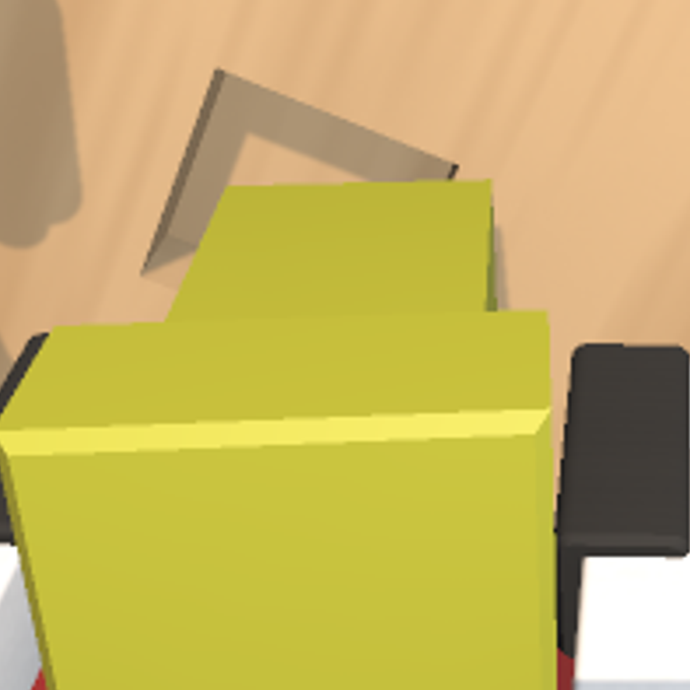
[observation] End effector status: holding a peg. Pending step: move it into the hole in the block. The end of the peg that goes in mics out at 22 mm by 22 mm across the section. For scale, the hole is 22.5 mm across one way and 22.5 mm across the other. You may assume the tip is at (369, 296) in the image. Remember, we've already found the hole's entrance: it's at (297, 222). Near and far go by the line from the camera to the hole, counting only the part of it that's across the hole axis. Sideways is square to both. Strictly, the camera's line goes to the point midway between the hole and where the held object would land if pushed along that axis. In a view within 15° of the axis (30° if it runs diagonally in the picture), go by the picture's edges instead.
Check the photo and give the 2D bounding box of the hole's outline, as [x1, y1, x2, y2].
[139, 67, 459, 362]

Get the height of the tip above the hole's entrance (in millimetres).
7.3 mm

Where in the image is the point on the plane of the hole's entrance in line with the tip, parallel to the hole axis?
(382, 256)

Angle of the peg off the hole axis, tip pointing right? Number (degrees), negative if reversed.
-3

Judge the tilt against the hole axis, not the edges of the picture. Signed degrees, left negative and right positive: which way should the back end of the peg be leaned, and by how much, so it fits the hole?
-3°

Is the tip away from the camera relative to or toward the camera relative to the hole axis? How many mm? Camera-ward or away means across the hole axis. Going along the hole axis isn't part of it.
away, 0.4 mm

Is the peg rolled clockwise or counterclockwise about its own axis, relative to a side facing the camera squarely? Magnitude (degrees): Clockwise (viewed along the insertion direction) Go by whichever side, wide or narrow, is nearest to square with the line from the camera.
counterclockwise, 14°

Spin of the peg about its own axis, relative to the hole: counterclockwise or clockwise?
counterclockwise

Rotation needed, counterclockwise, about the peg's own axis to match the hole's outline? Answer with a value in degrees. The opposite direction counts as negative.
-24
